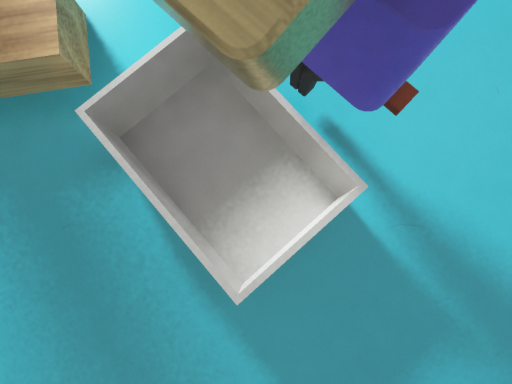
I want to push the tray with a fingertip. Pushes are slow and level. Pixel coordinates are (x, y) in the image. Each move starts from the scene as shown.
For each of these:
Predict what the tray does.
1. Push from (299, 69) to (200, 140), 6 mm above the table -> It slides, and turns counterclockwise by about 15° (seen from above).
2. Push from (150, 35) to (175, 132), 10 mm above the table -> It slides, and turns counterclockwise by about 10° (seen from above).
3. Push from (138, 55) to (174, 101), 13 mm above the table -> It slides along with almost no turn.
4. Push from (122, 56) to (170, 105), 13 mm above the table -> It slides along with almost no turn.
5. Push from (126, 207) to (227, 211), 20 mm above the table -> It slides, and turns counterclockwise by about 20° (seen from above).
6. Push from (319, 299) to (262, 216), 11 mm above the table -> It slides along with almost no turn.
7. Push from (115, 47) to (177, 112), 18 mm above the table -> It slides along with almost no turn.
